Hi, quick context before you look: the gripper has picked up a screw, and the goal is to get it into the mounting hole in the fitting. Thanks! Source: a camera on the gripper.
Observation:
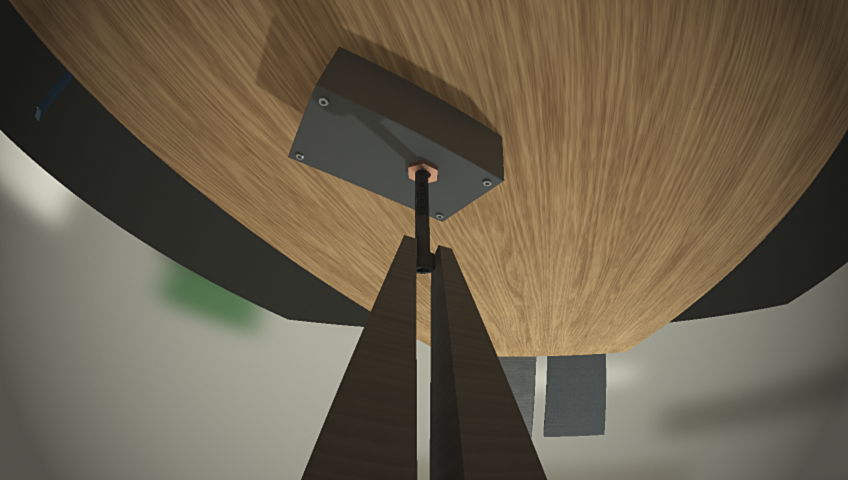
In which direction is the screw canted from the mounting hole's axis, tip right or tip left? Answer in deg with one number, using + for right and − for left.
-7
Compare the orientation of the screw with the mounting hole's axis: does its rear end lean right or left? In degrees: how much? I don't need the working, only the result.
7 degrees right
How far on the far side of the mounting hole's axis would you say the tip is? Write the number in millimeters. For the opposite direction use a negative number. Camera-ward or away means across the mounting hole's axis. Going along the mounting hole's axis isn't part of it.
-1.5
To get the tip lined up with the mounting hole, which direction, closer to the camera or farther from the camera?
Farther
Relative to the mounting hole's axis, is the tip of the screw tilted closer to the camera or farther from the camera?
Closer
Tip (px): (421, 172)
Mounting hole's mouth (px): (422, 174)
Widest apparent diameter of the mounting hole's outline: 16 px
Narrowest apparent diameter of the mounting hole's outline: 10 px
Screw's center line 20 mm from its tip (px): (422, 212)
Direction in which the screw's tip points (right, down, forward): [-0.01, -0.90, 0.43]
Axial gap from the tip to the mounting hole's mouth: 0.5 mm
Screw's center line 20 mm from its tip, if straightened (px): (415, 211)
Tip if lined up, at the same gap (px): (422, 175)
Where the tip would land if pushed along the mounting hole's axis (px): (421, 172)
